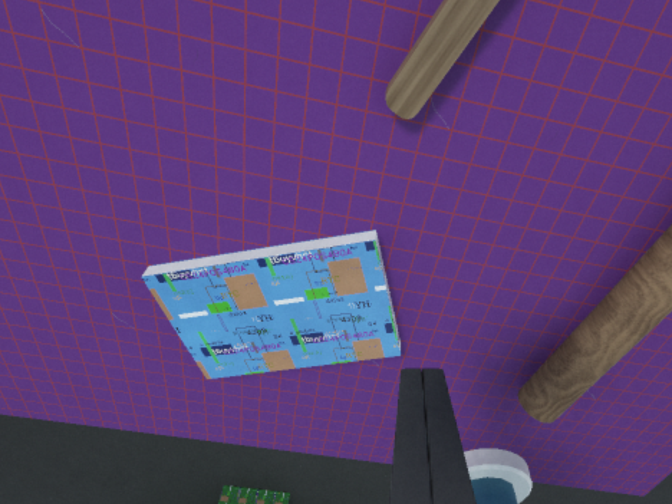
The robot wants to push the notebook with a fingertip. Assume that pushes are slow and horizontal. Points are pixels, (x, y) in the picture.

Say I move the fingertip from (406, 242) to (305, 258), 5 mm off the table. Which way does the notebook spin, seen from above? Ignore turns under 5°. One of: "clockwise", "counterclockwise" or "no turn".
counterclockwise
